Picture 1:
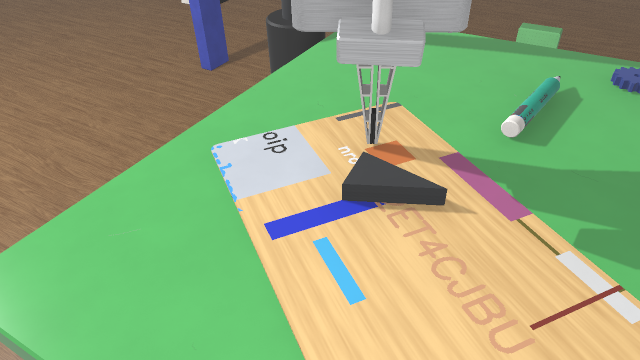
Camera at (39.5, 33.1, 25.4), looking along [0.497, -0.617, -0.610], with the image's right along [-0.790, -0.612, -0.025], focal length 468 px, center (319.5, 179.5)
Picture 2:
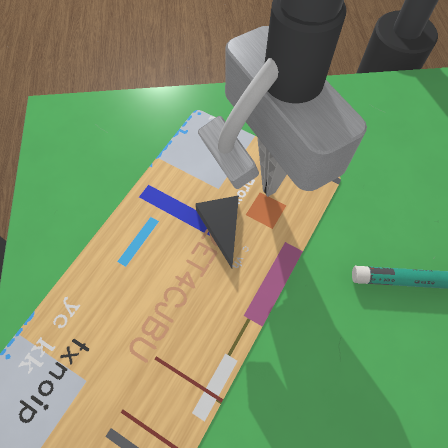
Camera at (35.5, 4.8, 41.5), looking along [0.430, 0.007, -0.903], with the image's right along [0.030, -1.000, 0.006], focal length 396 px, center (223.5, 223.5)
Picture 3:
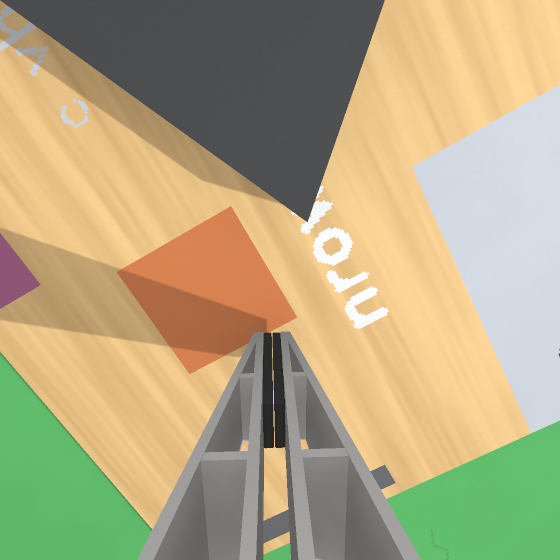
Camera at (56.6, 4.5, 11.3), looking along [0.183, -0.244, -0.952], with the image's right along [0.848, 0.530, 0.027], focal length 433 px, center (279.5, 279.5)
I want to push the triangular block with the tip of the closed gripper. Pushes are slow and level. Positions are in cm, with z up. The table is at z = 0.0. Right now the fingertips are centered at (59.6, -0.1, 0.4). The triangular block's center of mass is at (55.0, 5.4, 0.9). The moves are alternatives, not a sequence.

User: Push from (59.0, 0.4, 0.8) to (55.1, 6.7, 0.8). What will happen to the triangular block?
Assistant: It slides, and turns counterclockwise by about 50° (seen from above).

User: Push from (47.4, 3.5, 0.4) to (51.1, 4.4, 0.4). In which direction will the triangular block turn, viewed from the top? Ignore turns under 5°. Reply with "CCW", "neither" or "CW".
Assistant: neither

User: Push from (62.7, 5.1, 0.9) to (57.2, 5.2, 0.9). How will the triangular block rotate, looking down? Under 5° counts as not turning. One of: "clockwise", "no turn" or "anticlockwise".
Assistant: no turn

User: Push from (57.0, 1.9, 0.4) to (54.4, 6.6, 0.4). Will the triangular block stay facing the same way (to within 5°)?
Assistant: No.

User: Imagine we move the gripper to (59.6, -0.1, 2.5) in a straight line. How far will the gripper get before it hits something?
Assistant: All the way

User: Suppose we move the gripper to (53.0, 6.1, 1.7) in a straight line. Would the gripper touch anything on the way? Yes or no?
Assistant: Yes

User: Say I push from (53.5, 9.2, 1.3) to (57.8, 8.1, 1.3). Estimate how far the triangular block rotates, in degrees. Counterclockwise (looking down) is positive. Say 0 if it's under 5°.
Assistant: -19

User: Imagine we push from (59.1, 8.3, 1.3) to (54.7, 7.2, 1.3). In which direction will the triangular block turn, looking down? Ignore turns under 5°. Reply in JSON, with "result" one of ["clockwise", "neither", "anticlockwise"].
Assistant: {"result": "anticlockwise"}

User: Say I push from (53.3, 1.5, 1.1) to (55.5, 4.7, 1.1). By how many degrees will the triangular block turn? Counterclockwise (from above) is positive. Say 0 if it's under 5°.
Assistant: 15

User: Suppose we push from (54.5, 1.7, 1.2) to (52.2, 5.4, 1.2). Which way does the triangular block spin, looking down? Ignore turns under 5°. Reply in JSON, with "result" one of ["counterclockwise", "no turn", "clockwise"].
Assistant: {"result": "clockwise"}
